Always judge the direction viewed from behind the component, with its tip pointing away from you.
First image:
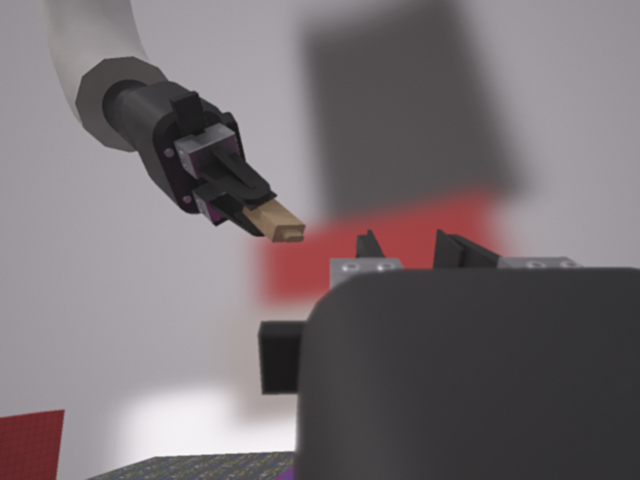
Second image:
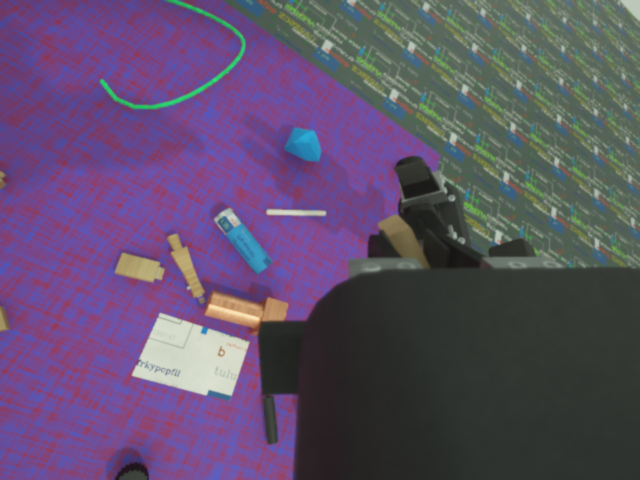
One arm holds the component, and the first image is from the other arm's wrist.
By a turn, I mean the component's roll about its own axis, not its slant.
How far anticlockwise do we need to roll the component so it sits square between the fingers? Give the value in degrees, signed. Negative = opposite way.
-28
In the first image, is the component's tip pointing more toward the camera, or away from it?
Toward
